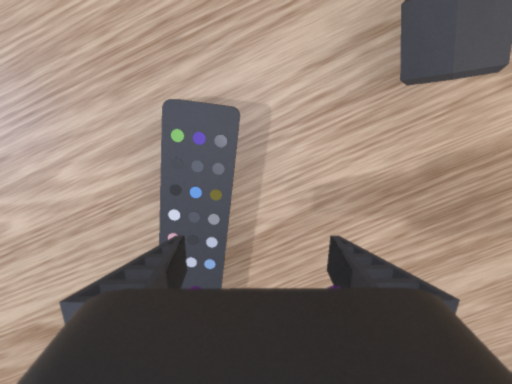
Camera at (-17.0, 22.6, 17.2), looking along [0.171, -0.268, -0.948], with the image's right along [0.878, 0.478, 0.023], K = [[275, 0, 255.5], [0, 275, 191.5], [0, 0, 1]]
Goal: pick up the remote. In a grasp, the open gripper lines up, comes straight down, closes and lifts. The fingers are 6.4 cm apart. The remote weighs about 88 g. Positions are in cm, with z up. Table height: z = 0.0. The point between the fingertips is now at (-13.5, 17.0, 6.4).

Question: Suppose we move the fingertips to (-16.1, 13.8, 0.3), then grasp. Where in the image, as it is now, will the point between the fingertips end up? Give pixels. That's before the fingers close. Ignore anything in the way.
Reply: (199, 226)

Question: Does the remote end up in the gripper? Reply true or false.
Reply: true

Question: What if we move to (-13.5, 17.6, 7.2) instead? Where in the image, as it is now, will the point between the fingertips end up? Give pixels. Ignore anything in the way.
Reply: (265, 252)

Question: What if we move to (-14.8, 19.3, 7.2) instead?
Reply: (259, 205)

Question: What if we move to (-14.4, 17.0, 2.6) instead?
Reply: (243, 212)

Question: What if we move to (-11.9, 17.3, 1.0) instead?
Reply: (280, 215)

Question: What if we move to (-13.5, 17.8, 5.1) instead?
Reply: (265, 226)

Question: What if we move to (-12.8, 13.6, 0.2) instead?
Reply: (241, 248)

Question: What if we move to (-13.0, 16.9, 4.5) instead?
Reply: (263, 239)

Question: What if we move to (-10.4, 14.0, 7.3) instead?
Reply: (286, 340)
